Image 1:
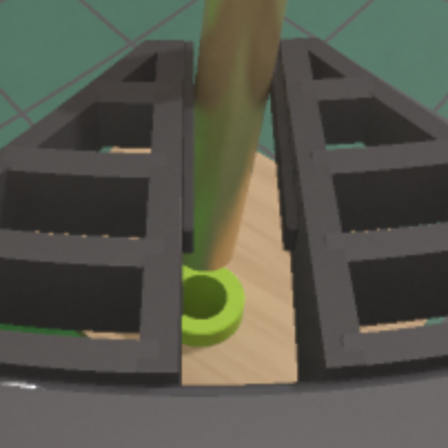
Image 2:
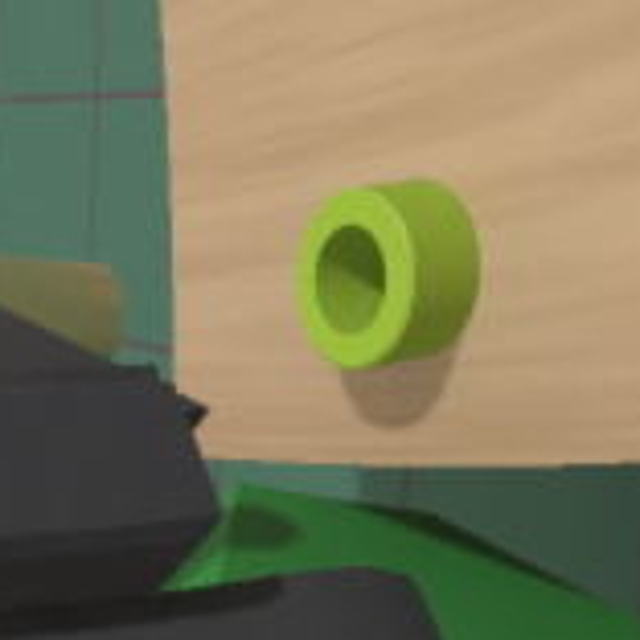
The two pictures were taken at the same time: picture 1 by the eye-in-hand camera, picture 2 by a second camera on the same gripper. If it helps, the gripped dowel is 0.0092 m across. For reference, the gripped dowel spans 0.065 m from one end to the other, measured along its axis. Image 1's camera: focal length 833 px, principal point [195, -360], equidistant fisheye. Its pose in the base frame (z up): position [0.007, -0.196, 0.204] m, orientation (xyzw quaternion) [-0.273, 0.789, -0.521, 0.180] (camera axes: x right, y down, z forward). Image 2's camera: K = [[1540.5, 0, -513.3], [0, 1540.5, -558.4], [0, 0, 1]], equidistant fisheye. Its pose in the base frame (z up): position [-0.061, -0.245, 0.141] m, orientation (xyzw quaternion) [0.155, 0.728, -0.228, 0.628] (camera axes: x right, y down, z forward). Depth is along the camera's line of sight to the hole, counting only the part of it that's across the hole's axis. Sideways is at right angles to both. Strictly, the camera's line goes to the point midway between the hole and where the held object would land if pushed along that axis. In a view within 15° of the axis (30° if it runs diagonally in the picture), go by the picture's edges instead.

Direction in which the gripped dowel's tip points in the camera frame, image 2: [0.97, 0.25, 0.03]
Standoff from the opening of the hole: 26.1 mm
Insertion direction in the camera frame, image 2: [0.98, 0.14, 0.11]
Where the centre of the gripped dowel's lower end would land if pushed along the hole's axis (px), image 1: [203, 304]
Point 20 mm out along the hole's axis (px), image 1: [201, 254]
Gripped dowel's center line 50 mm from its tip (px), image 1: [241, 27]
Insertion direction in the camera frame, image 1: [0.00, 0.92, 0.39]
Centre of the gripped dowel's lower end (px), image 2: [90, 324]
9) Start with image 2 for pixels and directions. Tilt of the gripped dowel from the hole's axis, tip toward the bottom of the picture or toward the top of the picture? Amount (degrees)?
Down, 8°
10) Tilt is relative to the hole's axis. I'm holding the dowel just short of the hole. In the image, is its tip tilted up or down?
Down
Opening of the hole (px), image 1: [200, 297]
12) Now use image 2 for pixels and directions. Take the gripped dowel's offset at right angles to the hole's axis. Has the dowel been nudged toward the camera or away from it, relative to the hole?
Toward it
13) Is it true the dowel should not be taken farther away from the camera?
No
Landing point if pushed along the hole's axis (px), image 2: [360, 290]
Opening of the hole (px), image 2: [349, 279]
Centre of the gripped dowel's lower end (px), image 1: [204, 247]
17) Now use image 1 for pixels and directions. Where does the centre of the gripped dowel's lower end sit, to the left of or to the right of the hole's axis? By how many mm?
Right, 0.4 mm
